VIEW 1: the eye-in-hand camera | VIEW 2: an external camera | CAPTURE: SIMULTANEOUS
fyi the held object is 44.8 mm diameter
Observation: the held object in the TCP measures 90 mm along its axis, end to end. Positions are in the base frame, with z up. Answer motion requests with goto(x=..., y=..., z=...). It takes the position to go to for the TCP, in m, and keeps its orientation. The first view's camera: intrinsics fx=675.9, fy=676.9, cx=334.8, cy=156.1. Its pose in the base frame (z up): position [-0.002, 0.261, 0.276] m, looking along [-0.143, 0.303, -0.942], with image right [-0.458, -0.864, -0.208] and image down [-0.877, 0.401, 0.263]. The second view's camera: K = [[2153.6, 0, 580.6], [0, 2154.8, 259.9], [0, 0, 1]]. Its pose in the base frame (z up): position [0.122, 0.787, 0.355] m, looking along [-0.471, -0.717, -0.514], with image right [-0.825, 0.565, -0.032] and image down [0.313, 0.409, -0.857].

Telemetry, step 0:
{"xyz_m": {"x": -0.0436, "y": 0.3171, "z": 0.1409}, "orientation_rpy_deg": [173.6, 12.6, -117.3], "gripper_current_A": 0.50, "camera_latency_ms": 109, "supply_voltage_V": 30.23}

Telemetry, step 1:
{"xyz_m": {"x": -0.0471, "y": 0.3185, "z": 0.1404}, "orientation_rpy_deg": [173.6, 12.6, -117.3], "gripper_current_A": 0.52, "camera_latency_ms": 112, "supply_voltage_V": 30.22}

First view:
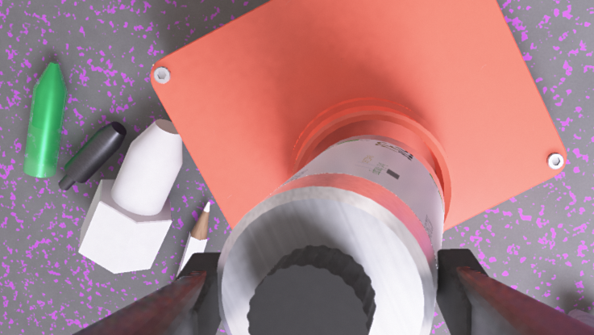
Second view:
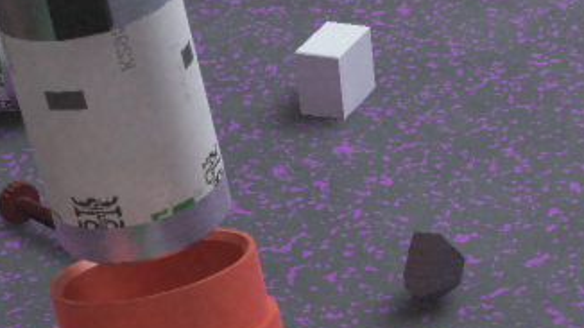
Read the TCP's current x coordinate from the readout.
-0.0471 m
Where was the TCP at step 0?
{"x": -0.0436, "y": 0.3171, "z": 0.1409}
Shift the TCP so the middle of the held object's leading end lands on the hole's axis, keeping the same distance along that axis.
goto(x=-0.0462, y=0.3170, z=0.1400)
